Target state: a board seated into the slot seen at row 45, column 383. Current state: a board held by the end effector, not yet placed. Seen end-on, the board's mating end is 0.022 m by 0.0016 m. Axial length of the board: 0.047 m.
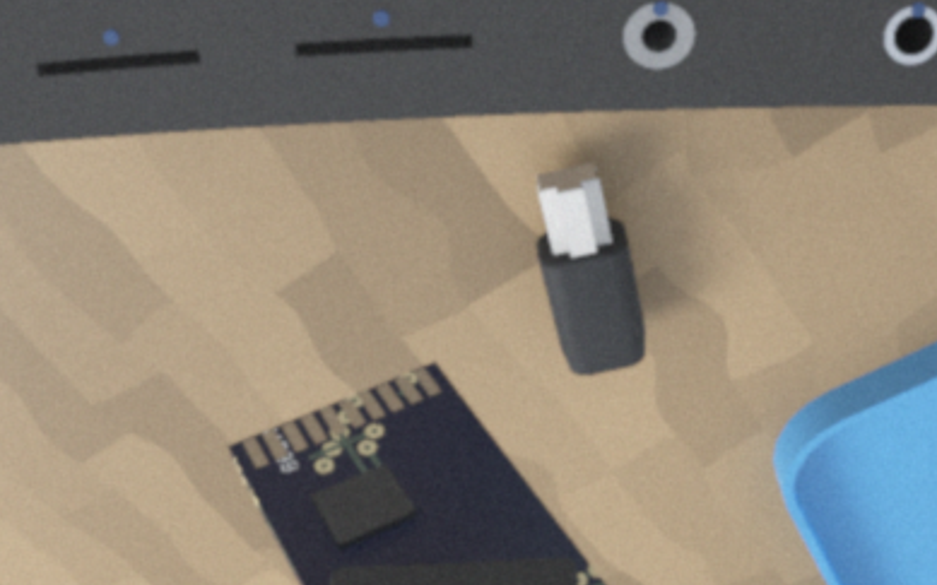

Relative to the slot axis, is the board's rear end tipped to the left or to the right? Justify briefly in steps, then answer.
Tip at (334, 407)
10 mm back along its center line: (379, 478)
If it were straight, that would be at (327, 481)
The difference has a component of 52.7 px to the right
At about 11.09 px/mm, that's 52.7 / 11.09 = 4.8 mm
Its rear end leans asin(4.8 / 10) = 29° that way, so its tip points to the left
Final answer: Right

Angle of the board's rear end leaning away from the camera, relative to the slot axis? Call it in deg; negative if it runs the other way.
2

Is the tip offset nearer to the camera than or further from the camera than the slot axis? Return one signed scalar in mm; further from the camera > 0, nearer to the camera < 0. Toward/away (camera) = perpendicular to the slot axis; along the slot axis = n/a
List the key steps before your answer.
Tip at (334, 407), slot at (383, 45)
Gap along the axis ≈ 49.6 mm
Pushed straight in, it lands at (361, 155)
Its miss has a component of 112.3 px further from the camera
Scale that way ≈ 6.96 px/mm
Offset = 112.3 / 6.96 = 16.1 mm
Final answer: 16.1

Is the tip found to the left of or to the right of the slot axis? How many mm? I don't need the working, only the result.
Left, 1.2 mm

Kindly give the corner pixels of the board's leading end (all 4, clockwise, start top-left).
(227, 444), (434, 360), (435, 371), (230, 455)

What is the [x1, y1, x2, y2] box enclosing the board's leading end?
[227, 360, 435, 455]

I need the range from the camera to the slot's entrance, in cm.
14.3 cm

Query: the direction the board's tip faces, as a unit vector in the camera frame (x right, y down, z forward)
[-0.51, -0.58, 0.64]

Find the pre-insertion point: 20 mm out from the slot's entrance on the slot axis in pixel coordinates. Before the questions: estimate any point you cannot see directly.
(375, 117)
